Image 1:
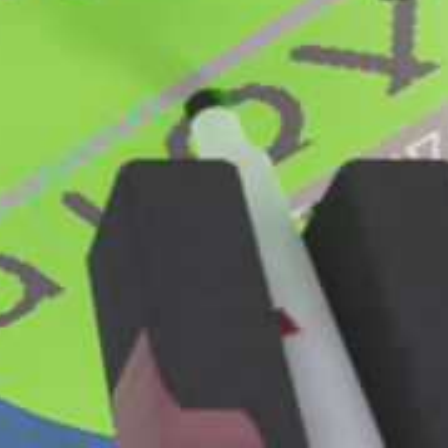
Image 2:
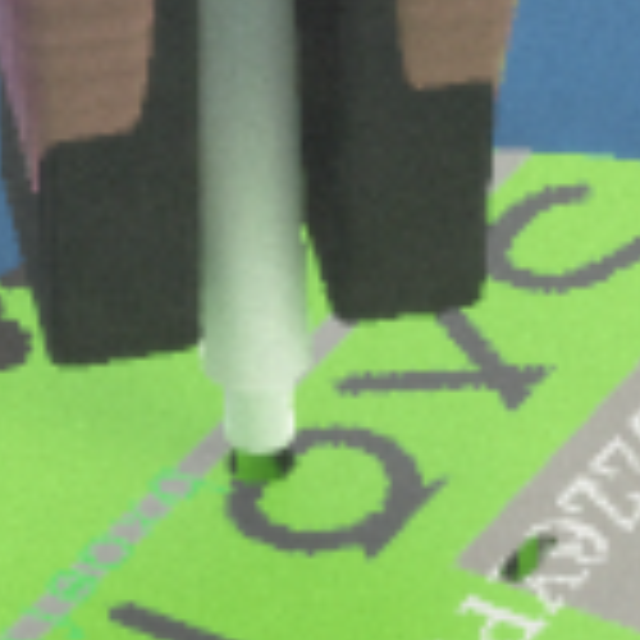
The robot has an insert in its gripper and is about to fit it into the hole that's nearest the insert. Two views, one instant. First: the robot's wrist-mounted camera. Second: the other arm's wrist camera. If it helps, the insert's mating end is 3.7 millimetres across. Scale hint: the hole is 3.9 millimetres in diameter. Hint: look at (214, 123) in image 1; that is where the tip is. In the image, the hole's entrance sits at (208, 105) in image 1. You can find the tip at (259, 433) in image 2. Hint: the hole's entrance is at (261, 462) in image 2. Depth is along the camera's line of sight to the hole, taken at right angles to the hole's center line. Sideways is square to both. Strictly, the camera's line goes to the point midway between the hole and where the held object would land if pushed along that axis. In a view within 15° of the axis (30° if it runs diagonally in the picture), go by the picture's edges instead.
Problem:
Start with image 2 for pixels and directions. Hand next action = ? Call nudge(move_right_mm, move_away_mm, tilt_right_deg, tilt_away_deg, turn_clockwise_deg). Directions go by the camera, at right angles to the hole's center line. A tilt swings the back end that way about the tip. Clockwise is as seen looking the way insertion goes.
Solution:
nudge(0.0, 0.0, 0, 0, 0)

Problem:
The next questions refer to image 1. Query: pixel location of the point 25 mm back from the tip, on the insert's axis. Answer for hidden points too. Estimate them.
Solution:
(315, 402)

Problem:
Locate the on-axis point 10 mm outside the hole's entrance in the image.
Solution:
(242, 201)

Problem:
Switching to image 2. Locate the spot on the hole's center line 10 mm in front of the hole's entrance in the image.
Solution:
(253, 312)

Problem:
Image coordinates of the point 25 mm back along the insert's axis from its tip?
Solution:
(237, 38)

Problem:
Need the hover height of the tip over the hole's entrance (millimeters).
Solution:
2.0 mm

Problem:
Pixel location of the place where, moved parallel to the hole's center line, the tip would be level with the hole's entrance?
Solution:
(261, 462)

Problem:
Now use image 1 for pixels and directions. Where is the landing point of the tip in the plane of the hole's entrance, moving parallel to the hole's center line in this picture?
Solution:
(208, 105)
